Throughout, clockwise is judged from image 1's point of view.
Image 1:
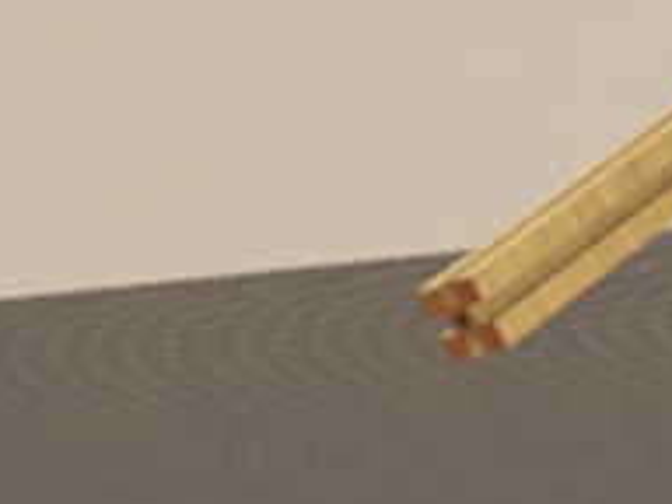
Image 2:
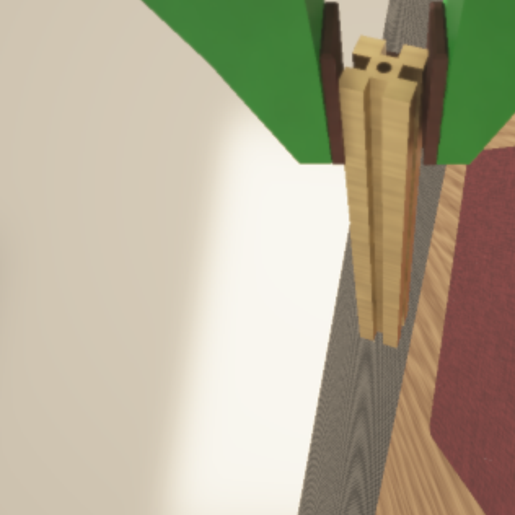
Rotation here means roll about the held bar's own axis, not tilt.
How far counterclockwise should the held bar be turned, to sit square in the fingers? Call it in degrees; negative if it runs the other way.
-17
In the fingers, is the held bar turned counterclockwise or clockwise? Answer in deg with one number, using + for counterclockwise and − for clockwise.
17
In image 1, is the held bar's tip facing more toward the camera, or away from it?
Toward
